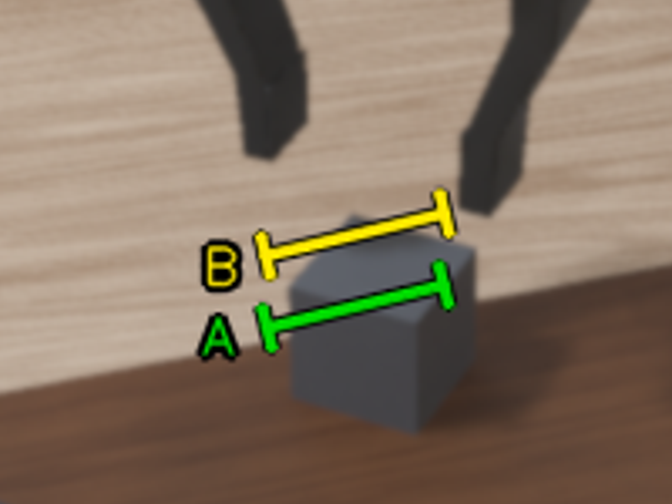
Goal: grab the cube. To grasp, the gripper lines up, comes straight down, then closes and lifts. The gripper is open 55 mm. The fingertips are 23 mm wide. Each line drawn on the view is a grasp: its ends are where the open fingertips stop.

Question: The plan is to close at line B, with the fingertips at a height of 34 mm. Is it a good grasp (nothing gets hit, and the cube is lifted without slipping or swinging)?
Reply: No.
